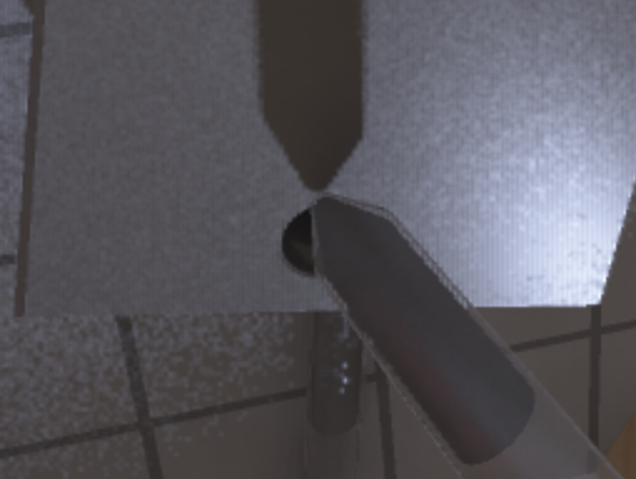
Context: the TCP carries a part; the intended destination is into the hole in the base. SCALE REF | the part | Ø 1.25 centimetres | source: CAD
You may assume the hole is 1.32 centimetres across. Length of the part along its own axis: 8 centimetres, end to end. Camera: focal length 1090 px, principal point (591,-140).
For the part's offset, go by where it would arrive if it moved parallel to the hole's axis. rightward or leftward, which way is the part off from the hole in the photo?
leftward
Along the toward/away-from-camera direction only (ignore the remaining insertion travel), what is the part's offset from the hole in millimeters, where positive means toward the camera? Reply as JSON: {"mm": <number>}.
{"mm": 8.9}
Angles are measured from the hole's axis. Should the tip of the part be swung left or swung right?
It should be swung right.
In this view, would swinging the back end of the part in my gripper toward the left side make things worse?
No
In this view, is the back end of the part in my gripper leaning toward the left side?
No
